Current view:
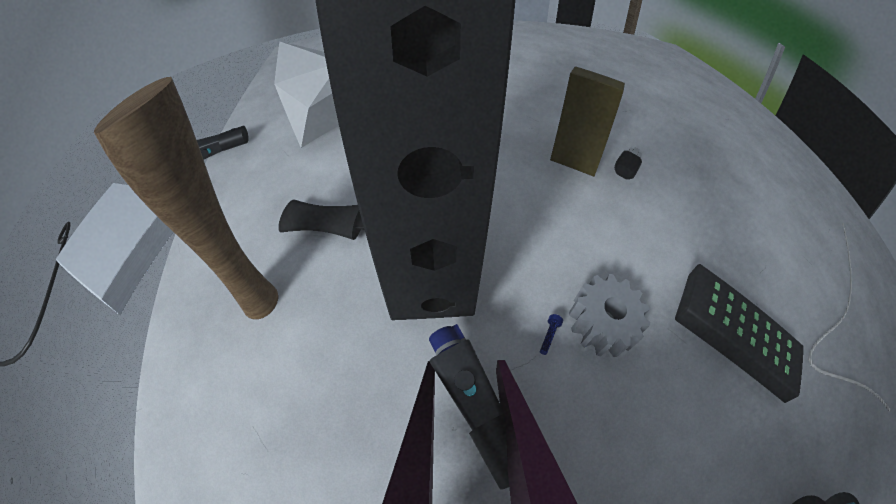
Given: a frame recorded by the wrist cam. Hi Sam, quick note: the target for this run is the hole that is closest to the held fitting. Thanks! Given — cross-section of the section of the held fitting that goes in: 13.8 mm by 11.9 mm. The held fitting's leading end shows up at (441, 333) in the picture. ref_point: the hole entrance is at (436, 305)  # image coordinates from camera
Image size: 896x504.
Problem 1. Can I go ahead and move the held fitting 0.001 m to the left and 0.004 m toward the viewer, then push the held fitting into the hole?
No. Swing the held fitting's rear end 22° to the left, pivoting on its tip. Turn it 13° clockwise, as seen from its rear end. Then make that move, and slide it straight in.
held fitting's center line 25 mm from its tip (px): (468, 384)
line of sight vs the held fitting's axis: 68°
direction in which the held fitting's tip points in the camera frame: [-0.43, -0.71, 0.55]
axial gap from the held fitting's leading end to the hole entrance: 0.012 m
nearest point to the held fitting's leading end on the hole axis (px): (437, 330)
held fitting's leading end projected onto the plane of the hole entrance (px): (439, 309)
